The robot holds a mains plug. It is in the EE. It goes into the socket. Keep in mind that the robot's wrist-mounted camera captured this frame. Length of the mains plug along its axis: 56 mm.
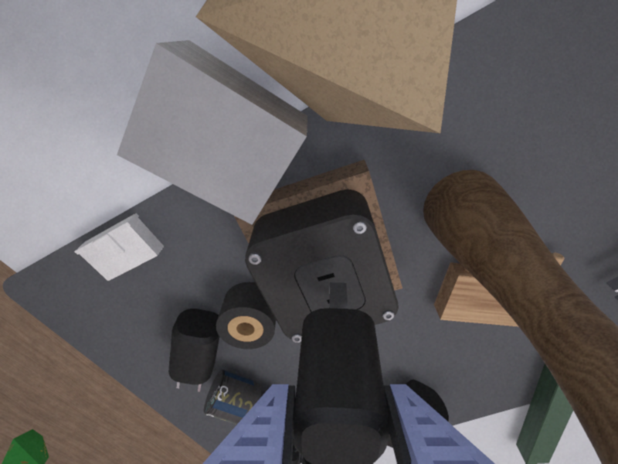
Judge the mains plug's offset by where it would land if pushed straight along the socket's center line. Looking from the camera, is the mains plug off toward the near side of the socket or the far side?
Near side

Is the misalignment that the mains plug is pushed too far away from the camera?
No

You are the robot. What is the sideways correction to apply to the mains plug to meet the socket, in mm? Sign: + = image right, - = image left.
-2.4 mm

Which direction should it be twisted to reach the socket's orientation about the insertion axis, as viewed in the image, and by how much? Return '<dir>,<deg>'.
counterclockwise,19

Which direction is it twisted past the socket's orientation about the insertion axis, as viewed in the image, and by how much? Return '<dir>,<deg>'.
clockwise,19

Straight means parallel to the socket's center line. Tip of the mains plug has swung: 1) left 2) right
2
